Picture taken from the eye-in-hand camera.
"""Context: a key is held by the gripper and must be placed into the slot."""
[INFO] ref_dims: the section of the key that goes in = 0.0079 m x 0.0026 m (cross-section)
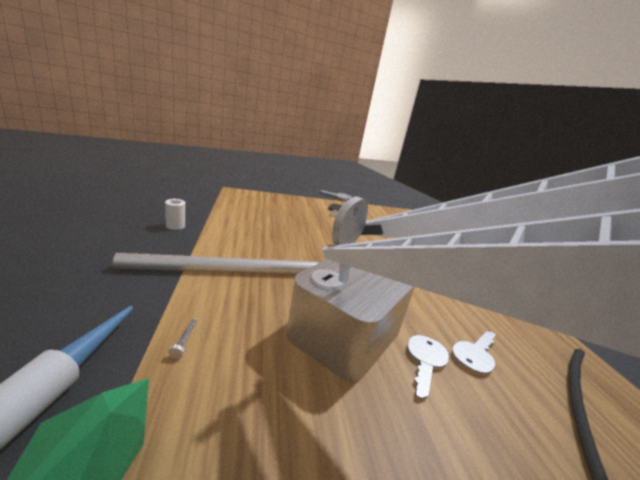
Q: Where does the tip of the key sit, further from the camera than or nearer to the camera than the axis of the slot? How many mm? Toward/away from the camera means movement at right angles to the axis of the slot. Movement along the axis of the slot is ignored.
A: Nearer, 4.7 mm
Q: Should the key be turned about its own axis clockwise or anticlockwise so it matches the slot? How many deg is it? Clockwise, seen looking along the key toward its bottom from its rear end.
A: Can't tell exactly from this view: probably between 4° clockwise and 27° anticlockwise. A closer look or another angle would help.
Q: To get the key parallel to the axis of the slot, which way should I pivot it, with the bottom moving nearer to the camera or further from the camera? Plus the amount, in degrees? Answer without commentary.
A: Nearer, 13°
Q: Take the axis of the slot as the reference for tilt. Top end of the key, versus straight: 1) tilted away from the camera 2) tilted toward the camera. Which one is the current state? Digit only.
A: 2
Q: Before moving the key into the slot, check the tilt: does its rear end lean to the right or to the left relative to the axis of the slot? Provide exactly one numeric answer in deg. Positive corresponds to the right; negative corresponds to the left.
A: -6
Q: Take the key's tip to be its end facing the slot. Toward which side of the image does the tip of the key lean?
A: Right
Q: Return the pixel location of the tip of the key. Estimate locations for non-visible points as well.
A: (344, 282)
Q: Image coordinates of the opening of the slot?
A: (327, 277)
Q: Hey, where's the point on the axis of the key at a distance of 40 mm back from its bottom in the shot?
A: (351, 216)
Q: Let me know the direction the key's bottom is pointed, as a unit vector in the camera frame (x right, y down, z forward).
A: [-0.03, 0.81, 0.59]
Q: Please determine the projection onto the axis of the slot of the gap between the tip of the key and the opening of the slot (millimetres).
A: 2.3 mm
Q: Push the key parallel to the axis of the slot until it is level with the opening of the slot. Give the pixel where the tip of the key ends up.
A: (343, 285)
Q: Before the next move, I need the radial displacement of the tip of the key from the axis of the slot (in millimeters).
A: 10.2 mm
